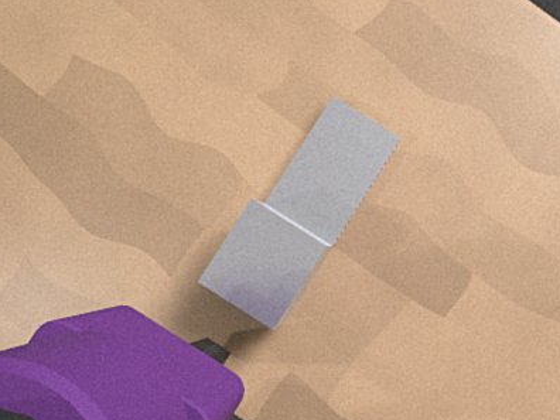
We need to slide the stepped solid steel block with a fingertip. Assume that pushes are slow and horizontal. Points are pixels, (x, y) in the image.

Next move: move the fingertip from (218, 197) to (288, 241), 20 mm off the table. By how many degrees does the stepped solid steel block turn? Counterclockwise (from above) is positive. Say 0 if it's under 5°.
0
